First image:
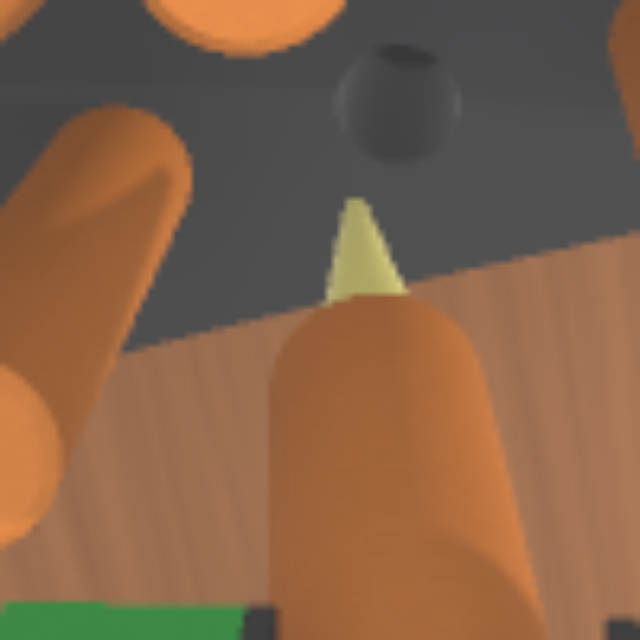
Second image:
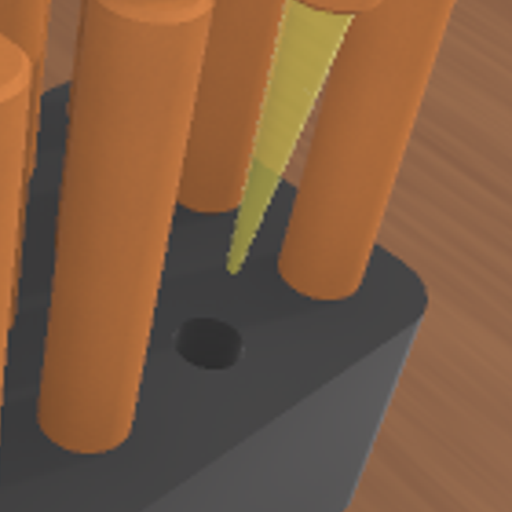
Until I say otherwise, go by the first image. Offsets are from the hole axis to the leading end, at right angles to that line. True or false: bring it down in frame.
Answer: False
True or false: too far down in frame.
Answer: True
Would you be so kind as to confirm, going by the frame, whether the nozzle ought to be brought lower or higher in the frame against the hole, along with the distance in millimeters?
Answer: Higher, 4.2 mm
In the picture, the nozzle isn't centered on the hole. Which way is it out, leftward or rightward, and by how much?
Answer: Leftward, 2.9 mm
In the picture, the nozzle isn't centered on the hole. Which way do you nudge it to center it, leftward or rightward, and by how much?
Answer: Rightward, 2.9 mm
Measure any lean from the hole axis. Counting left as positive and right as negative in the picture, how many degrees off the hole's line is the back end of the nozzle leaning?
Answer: -5°
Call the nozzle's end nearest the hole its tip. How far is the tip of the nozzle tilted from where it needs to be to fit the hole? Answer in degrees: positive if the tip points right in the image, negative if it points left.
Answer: -5°
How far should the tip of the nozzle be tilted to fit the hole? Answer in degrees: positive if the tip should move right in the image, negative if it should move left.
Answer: +5°
